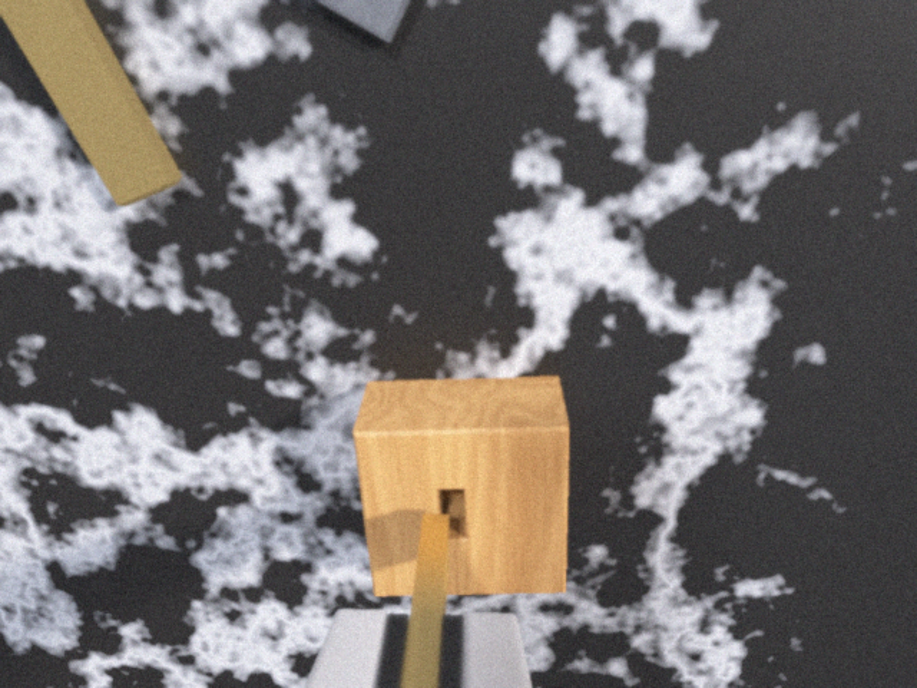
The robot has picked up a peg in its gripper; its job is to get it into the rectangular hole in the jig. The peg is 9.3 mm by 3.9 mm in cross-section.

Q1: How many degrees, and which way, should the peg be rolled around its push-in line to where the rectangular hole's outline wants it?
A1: 3° counterclockwise.

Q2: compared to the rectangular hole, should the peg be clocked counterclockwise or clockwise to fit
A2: counterclockwise

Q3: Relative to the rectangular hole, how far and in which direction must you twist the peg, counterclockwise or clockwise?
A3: Twist it 3° counterclockwise.

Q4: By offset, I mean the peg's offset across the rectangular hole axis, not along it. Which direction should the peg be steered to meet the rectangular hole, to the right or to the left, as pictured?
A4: It should be steered to the right.

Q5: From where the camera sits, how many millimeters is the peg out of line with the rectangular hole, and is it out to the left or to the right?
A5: 2 mm, to the left

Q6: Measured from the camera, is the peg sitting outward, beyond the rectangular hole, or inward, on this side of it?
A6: Outward

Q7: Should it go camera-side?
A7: Yes.

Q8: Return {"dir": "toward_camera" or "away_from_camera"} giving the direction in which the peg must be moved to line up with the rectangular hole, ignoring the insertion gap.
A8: {"dir": "toward_camera"}

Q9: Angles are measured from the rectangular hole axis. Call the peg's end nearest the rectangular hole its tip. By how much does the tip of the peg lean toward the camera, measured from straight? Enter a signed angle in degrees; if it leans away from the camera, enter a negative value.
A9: -7°

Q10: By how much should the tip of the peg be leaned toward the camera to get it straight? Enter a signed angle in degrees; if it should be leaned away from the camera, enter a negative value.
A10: 7°

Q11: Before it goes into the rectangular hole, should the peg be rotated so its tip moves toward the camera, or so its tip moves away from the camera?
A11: It should be rotated so its tip moves toward the camera.
